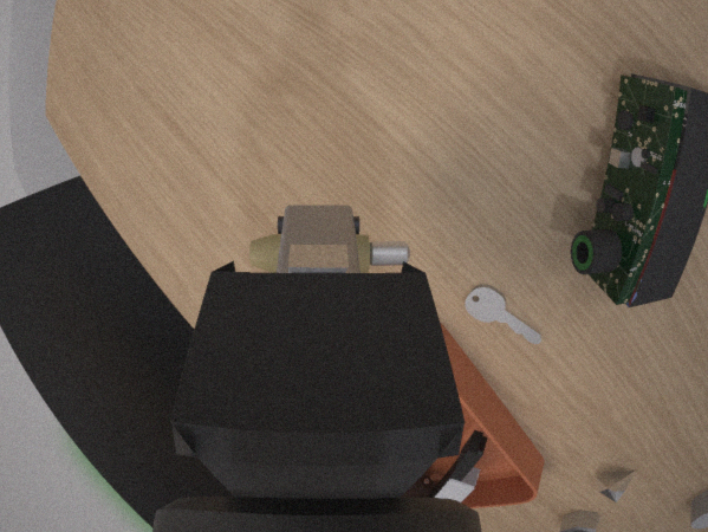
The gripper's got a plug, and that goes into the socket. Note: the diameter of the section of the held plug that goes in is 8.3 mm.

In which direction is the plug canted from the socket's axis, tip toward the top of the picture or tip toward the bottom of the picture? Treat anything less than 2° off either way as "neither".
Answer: neither
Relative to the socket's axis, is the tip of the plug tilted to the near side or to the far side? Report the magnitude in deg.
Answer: Far side, 1°
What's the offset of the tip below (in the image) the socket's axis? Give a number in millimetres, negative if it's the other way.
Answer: -3
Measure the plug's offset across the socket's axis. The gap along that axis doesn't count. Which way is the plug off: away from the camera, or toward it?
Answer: away
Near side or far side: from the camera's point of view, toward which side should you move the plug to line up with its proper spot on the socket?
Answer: Near side
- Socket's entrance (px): [582, 252]
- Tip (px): [408, 253]
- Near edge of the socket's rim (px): [588, 252]
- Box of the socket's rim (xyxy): [576, 241, 588, 263]
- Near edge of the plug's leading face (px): [410, 253]
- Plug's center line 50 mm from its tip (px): [260, 253]
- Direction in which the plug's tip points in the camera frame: [1.00, 0.00, 0.00]
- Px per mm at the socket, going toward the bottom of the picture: 2.6
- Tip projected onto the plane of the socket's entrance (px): [577, 244]
